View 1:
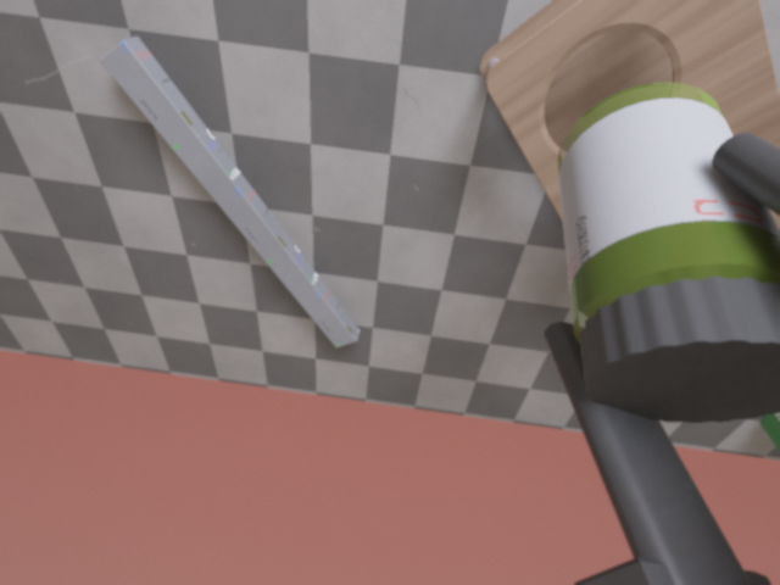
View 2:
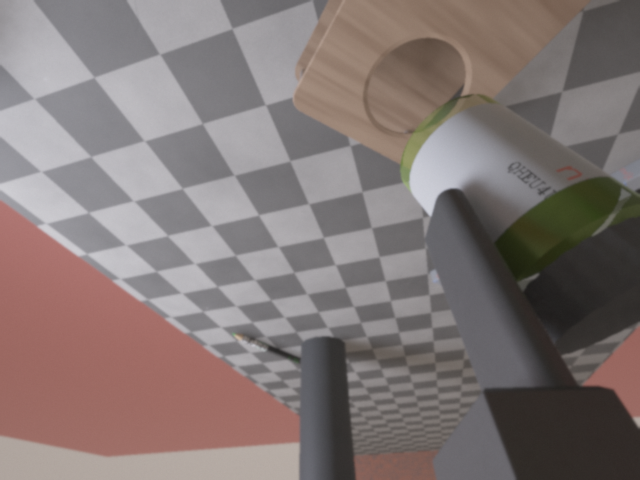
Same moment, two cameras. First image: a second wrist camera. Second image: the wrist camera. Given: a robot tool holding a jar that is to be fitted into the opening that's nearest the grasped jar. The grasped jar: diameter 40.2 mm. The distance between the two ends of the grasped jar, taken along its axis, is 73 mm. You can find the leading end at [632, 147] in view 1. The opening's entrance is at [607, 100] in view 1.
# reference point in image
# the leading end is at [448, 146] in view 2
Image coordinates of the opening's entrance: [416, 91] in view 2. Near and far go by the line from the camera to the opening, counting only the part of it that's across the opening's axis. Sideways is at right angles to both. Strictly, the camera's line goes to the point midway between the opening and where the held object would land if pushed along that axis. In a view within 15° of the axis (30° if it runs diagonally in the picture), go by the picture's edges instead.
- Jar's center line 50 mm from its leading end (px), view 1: [670, 290]
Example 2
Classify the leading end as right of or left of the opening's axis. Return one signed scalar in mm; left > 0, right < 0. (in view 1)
3
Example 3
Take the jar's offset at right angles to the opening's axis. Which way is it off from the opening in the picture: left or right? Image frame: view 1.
Left
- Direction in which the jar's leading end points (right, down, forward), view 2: [-0.31, -0.69, 0.65]
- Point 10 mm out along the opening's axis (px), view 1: [616, 108]
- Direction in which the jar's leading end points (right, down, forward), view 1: [0.16, -0.82, 0.55]
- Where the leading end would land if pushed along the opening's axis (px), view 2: [425, 96]
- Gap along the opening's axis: 38 mm
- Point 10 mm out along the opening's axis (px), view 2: [421, 103]
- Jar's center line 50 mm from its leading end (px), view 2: [551, 242]
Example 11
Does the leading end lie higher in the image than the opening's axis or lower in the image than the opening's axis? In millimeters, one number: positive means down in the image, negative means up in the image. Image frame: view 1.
3
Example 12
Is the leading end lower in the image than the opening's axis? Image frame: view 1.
Yes
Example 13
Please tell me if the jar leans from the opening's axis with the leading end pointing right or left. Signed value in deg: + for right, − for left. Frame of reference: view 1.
4
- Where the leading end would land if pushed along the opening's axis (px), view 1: [594, 110]
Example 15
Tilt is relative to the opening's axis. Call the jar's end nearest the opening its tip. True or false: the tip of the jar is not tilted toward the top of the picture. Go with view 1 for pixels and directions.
False
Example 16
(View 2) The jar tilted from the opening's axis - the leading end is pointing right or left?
Left
